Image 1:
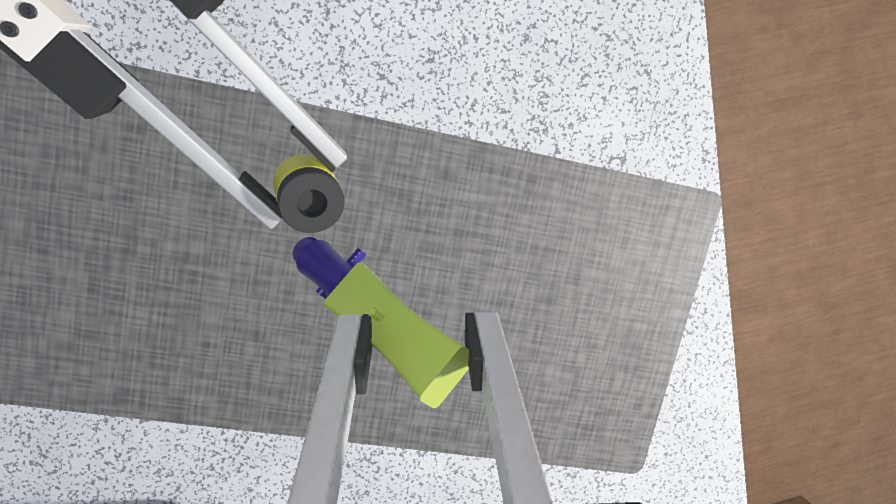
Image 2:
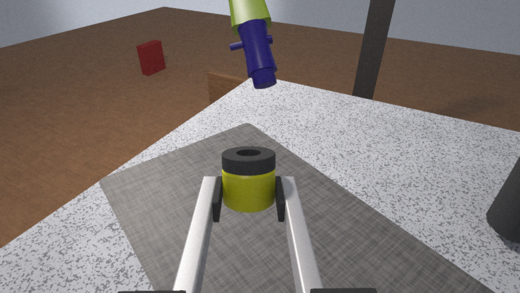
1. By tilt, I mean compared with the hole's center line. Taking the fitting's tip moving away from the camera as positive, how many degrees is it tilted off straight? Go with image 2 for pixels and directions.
-19°
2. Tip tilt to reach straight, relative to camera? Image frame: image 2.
19° away from the camera.
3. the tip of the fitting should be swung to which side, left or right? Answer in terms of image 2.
left
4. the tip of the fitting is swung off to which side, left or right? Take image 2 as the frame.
right
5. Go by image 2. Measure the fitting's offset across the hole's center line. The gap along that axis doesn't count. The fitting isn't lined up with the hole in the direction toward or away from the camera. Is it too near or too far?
Too near
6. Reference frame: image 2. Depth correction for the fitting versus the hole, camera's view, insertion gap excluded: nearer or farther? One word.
farther
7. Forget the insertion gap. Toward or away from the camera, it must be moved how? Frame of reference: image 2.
Away from the camera
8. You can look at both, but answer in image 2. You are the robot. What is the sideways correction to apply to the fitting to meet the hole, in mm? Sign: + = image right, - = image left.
-7 mm
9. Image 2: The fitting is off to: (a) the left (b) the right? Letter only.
b
